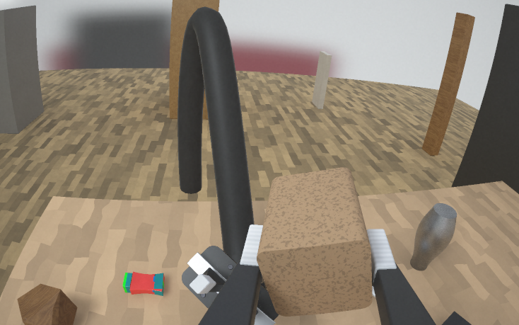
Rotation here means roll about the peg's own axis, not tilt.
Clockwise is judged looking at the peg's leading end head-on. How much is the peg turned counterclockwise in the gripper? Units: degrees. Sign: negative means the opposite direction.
-12.2
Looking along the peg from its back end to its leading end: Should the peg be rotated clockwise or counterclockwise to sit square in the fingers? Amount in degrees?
Clockwise, 12.2°
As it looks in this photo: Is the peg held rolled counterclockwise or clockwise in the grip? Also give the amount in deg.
Counterclockwise, 12.2°
